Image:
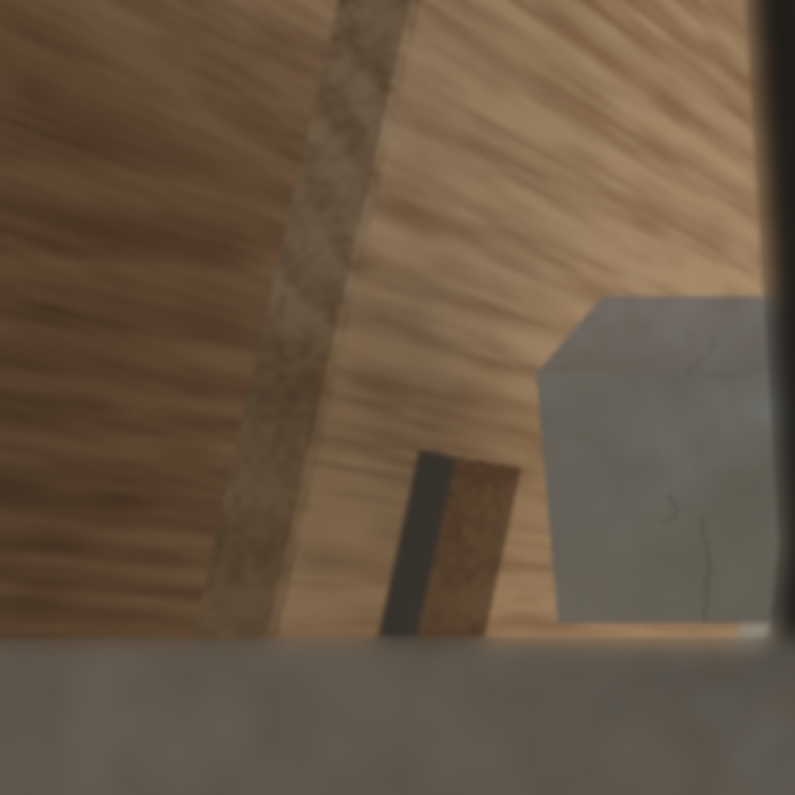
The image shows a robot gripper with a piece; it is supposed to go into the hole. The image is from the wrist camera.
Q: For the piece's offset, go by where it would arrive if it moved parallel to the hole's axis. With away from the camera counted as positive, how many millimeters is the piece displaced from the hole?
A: -8.0 mm

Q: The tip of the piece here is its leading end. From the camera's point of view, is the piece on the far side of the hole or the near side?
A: The near side

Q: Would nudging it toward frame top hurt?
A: Yes

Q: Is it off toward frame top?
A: Yes

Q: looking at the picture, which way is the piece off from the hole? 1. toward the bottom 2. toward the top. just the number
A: 2

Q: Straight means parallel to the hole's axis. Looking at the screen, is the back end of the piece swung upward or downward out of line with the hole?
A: upward

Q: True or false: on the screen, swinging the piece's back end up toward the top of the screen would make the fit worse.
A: True

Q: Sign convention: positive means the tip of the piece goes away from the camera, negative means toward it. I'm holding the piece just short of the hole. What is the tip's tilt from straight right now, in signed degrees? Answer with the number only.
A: -3.9
